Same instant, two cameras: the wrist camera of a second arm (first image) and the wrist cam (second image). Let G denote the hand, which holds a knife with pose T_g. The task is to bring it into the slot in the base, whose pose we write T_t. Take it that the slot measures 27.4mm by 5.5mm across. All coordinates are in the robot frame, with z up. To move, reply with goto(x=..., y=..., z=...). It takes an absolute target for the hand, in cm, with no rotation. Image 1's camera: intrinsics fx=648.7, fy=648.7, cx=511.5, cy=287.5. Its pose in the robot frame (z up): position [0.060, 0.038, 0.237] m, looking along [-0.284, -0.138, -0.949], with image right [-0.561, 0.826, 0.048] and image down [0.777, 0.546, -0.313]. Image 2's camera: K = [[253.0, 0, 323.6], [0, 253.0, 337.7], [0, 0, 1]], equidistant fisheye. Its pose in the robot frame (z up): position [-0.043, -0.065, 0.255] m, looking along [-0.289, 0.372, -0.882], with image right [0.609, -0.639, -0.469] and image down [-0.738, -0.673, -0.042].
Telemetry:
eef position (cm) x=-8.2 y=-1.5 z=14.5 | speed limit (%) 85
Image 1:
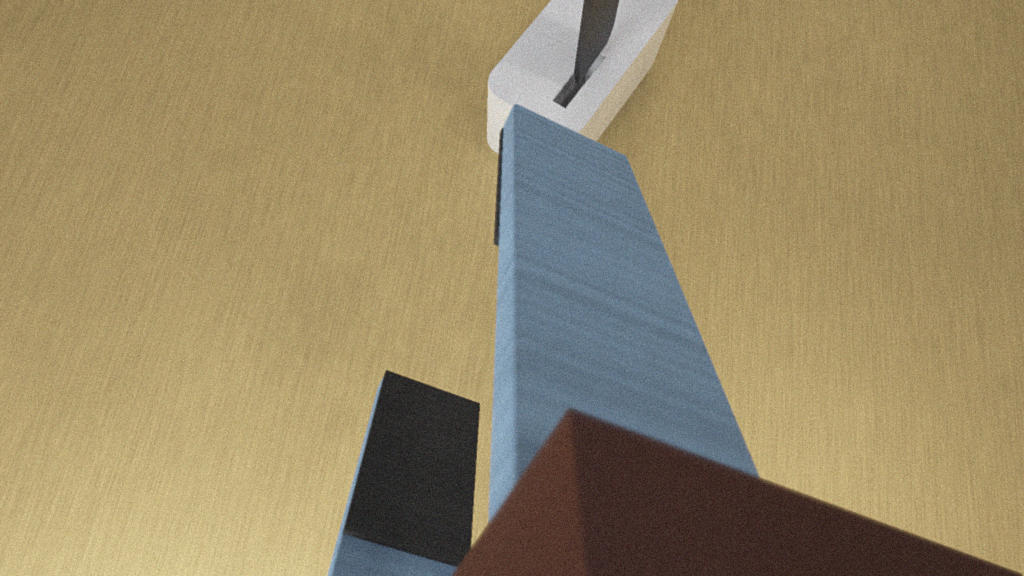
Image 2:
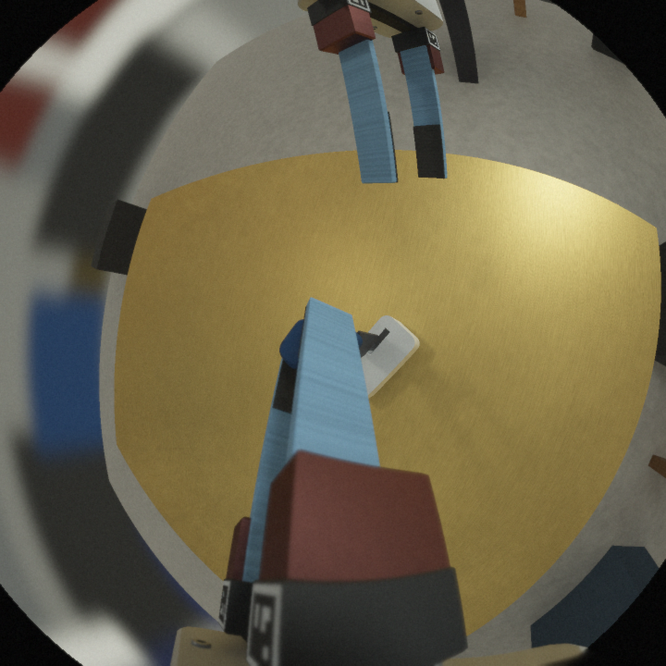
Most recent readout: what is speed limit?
85%

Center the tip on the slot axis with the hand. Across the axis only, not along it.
goto(x=-7.5, y=-1.6, z=14.5)
